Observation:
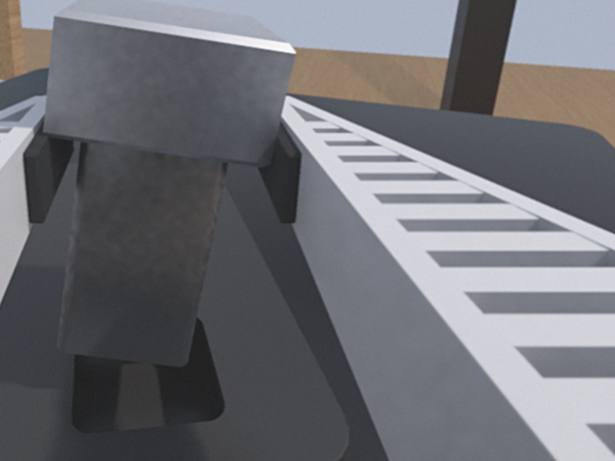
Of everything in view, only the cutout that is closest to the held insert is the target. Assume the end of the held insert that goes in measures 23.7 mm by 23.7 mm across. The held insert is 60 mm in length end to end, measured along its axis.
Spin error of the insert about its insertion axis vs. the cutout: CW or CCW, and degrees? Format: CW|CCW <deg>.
CW 7
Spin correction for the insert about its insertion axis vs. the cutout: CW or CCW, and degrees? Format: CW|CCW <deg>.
CCW 7
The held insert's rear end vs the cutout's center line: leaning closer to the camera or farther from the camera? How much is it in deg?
farther, 1 degree
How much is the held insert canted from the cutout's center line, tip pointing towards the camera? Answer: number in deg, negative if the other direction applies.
1
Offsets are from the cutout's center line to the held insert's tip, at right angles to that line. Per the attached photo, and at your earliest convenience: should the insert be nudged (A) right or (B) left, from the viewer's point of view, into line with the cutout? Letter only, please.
A
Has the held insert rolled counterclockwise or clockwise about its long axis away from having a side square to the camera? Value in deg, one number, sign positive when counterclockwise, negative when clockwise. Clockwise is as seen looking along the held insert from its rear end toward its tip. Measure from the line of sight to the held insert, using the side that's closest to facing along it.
2
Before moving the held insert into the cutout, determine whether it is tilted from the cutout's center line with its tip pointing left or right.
left
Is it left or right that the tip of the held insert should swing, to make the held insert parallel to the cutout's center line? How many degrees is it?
right, 9 degrees
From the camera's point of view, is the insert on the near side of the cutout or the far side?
The far side.
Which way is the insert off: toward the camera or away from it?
Away from the camera, 5 mm.
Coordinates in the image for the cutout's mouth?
x=144, y=365
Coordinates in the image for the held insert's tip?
x=126, y=315
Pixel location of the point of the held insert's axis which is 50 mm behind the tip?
x=165, y=71
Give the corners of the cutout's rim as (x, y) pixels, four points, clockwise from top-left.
x=76, y=323, x=200, y=313, x=229, y=419, x=70, y=435
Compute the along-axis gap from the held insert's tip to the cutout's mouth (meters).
0.007 m
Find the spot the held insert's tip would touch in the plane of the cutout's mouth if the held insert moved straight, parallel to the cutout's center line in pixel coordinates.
x=127, y=345
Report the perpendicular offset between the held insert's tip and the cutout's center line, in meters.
0.006 m
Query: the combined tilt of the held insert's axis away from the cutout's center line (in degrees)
9 degrees
